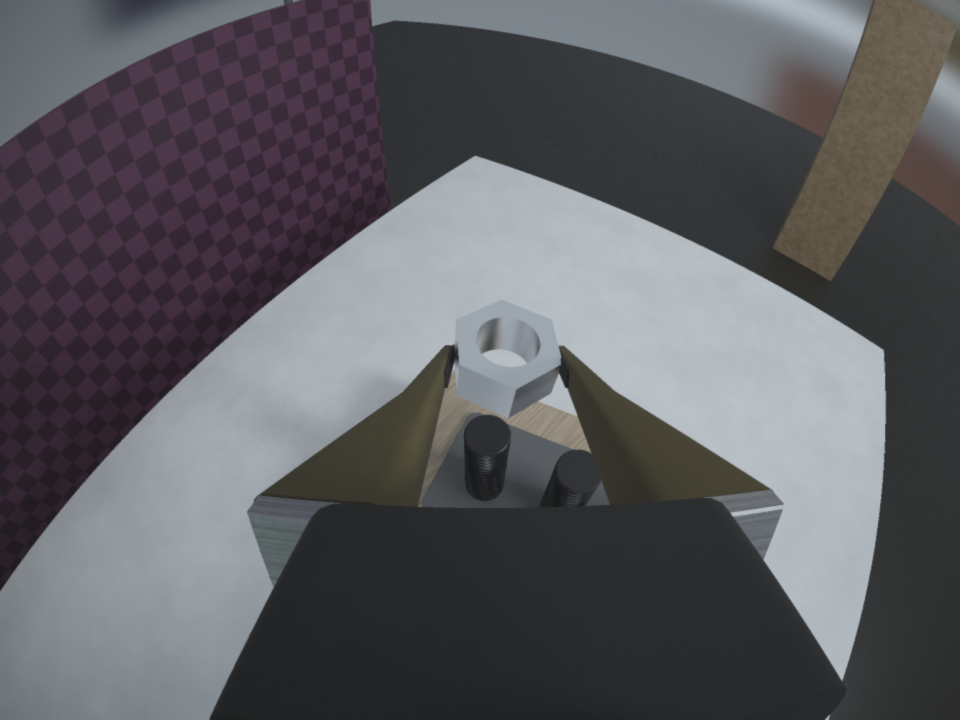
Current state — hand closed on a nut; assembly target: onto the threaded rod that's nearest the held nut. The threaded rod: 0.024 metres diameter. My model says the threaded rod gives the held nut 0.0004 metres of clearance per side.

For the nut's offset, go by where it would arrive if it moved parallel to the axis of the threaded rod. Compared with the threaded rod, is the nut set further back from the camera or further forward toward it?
Further back
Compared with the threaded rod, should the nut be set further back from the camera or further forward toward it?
Further forward
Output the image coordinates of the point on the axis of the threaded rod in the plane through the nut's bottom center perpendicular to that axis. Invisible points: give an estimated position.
(490, 383)
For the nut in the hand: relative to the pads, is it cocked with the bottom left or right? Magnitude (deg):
6 degrees left
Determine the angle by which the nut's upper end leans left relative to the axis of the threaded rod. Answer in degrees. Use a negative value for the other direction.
-4
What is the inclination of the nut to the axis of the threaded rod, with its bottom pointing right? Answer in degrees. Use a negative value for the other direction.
-4
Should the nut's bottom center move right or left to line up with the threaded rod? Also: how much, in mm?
4.3 mm left
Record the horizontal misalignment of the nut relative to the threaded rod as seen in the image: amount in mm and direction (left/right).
4.3 mm right
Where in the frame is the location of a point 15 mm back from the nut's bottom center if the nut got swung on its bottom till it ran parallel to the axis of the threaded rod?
(503, 350)
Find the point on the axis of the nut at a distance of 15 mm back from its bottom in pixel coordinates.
(506, 349)
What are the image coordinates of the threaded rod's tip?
(487, 433)
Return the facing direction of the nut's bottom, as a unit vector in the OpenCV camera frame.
[-0.11, 0.62, 0.78]
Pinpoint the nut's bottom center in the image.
(501, 372)
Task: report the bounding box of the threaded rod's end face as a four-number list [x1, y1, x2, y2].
[465, 414, 509, 453]
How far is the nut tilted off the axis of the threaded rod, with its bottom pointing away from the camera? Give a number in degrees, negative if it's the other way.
-1
